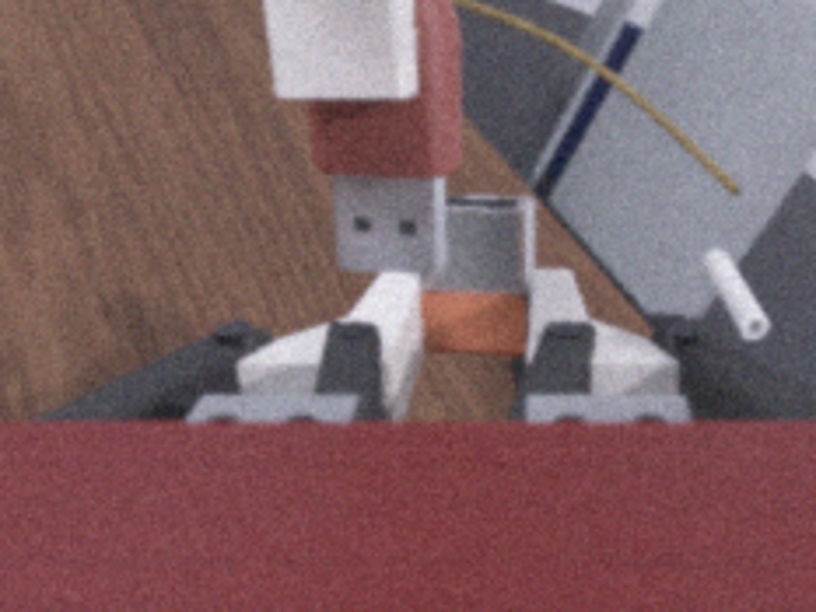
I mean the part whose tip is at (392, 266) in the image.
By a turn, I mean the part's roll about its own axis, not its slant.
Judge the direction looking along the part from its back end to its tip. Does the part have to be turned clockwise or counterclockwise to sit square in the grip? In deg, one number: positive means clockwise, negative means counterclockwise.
0
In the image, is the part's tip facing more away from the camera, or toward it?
away
